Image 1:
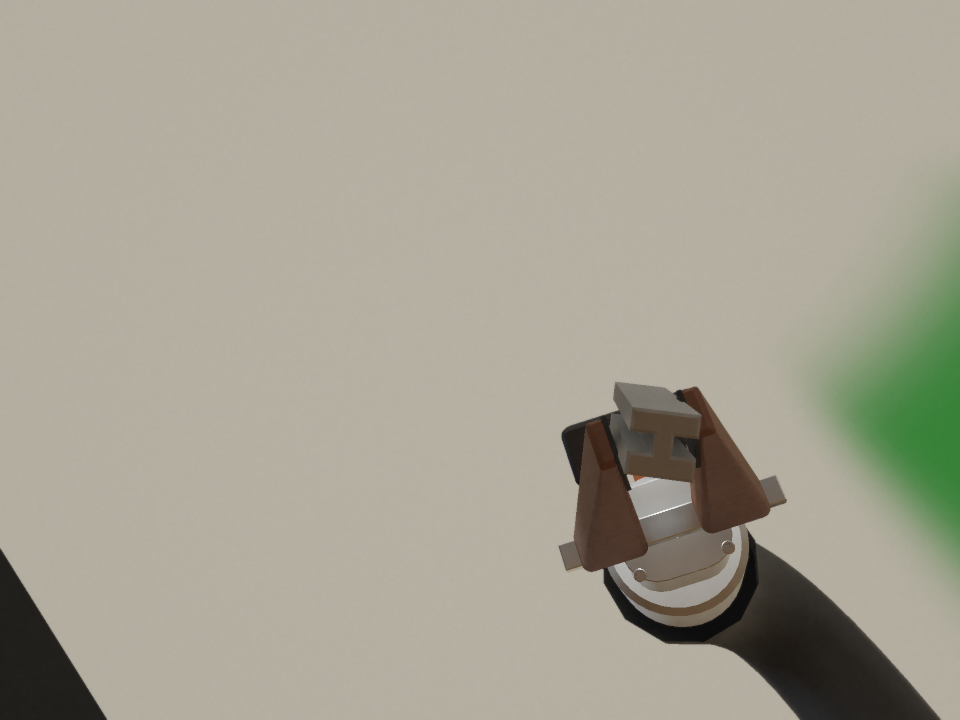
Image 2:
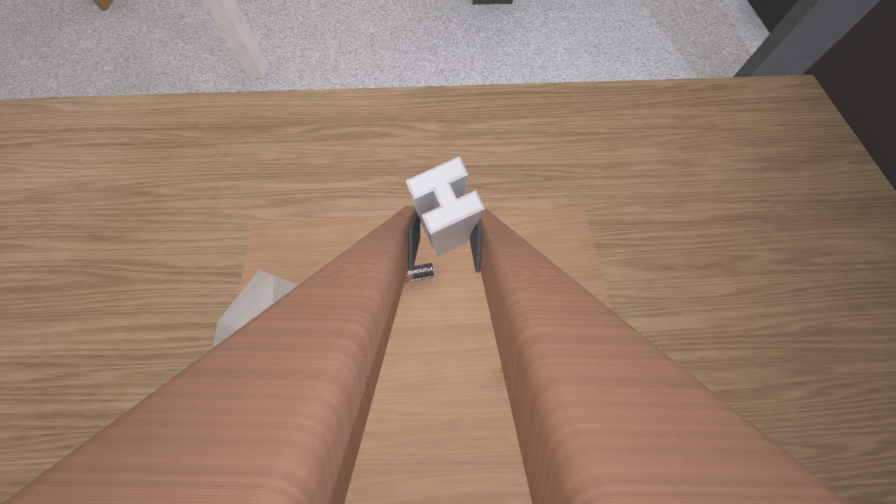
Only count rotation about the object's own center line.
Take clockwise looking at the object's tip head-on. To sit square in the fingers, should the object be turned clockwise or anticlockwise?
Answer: Anticlockwise

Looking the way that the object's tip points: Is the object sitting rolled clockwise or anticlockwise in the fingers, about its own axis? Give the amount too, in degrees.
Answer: Anticlockwise, 26.4°

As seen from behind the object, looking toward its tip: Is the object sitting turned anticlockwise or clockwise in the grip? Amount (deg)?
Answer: Anticlockwise, 26.4°

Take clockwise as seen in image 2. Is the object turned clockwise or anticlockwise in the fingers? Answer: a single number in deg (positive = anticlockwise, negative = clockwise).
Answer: 26.4
